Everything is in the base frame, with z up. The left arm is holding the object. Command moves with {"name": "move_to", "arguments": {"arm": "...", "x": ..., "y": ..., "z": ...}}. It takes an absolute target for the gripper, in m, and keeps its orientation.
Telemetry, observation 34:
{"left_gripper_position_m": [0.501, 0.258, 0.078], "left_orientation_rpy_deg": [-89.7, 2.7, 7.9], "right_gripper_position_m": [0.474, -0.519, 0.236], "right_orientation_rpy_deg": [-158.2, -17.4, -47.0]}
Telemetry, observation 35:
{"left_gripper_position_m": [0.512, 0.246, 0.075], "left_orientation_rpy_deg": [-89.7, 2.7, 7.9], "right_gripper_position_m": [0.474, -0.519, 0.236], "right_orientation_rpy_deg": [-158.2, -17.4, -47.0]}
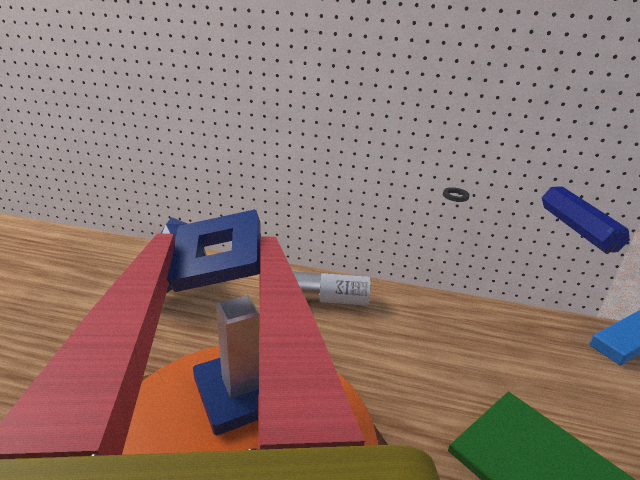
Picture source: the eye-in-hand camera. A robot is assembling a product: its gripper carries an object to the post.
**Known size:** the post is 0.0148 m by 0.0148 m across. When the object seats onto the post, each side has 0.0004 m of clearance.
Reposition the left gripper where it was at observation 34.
{"name": "move_to", "arguments": {"arm": "left", "x": 0.501, "y": 0.258, "z": 0.078}}
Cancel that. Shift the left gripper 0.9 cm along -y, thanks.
{"name": "move_to", "arguments": {"arm": "left", "x": 0.512, "y": 0.237, "z": 0.075}}
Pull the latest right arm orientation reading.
[-158.2, -17.4, -47.0]
